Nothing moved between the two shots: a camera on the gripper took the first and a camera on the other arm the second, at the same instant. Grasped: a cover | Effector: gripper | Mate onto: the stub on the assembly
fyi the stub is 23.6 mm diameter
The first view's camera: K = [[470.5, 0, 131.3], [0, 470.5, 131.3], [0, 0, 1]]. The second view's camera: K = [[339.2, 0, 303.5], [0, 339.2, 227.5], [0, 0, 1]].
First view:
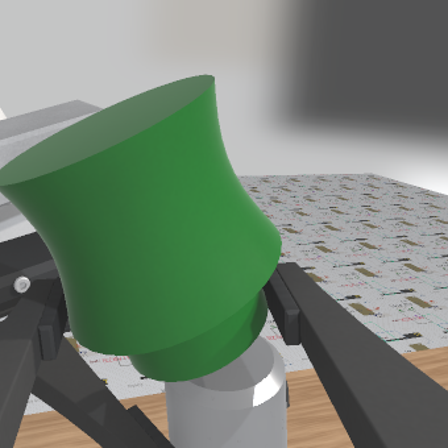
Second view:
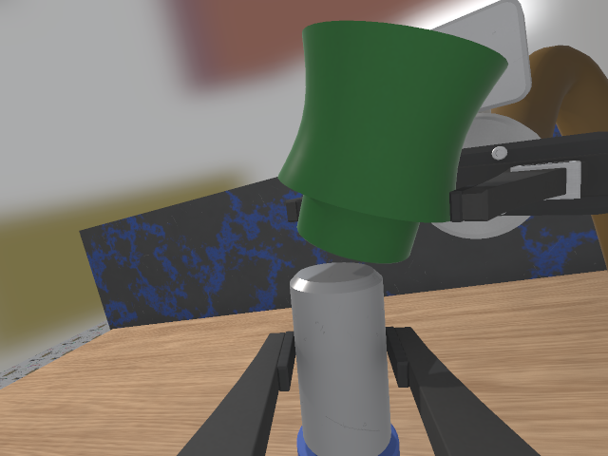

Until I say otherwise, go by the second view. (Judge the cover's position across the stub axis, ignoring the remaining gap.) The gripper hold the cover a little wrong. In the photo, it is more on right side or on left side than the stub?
Right side
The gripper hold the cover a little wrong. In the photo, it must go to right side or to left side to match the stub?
Left side
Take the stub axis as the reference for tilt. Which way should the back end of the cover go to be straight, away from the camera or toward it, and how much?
Away from the camera, 10 degrees.
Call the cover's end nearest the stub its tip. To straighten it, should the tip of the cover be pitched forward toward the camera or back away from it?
The tip should be pitched forward toward the camera.
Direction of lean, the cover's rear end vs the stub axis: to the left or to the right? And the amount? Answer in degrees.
right, 17°
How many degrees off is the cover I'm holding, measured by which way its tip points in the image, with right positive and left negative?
-17°
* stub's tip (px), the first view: [222, 353]
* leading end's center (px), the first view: [196, 323]
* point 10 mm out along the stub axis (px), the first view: [219, 308]
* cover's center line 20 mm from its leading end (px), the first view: [153, 233]
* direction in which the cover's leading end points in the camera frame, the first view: [0.41, 0.89, 0.18]
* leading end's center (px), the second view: [352, 238]
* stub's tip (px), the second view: [334, 271]
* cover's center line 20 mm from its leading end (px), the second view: [372, 158]
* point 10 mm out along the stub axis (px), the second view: [332, 232]
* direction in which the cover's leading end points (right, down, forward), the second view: [-0.19, 0.93, 0.31]
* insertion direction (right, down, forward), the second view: [0.08, 0.99, 0.12]
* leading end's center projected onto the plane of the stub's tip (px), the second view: [354, 271]
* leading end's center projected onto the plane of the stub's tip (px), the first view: [199, 361]
